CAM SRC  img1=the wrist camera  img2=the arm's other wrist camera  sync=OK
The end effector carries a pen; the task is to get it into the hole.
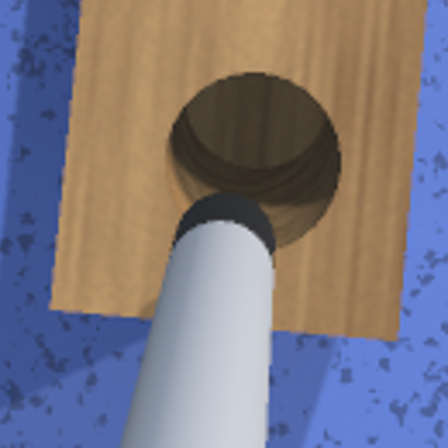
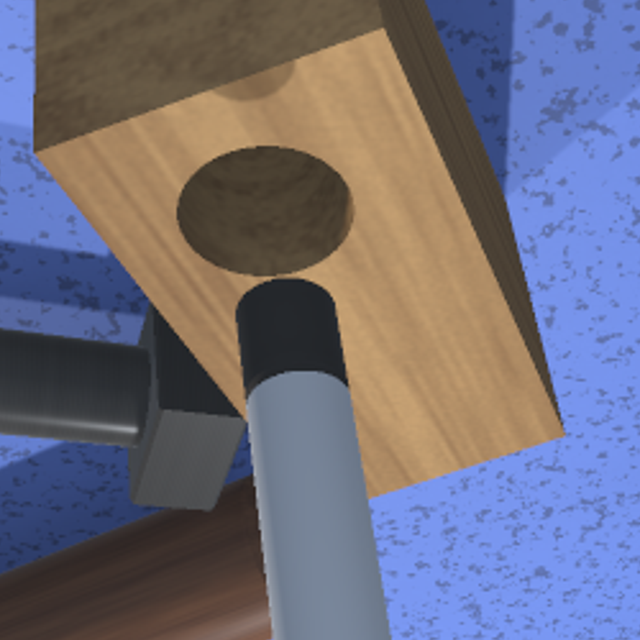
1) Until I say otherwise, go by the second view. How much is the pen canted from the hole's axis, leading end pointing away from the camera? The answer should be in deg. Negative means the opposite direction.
0
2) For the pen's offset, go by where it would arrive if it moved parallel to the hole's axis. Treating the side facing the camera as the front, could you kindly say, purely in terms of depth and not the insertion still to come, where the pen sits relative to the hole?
In front of it
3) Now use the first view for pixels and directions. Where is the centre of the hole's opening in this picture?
(252,162)
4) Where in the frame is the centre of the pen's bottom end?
(225,240)
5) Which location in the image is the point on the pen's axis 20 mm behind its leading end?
(213,317)
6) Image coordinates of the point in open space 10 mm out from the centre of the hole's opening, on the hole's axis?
(251,189)
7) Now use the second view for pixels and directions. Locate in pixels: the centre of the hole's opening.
(267,214)
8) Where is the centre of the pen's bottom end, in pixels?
(284,303)
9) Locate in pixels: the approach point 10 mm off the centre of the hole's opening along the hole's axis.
(277,301)
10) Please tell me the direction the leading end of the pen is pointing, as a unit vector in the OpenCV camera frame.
[-0.21, -0.83, 0.52]
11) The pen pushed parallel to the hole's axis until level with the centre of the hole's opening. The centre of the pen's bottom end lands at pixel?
(269,182)
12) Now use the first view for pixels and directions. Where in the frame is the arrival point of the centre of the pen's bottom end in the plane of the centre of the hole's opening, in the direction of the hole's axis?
(229,198)
